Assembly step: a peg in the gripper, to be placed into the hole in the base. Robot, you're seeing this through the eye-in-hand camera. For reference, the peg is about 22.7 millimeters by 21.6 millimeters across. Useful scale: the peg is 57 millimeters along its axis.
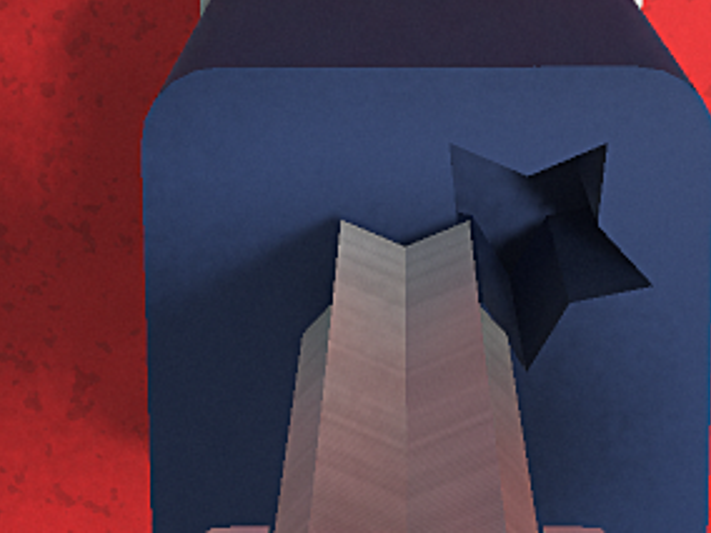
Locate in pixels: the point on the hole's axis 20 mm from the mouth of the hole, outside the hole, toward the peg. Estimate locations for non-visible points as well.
[549, 349]

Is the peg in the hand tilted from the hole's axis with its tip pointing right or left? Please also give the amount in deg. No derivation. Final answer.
0°

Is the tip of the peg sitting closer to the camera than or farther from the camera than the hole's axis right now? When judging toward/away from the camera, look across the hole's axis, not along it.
Farther

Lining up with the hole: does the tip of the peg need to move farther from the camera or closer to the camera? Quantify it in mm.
Closer, 4.0 mm

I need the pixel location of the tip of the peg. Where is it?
[404, 303]

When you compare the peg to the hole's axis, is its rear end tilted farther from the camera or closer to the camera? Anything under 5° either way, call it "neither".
neither

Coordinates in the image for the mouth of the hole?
[527, 246]

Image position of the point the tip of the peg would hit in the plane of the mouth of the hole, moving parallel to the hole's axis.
[404, 293]
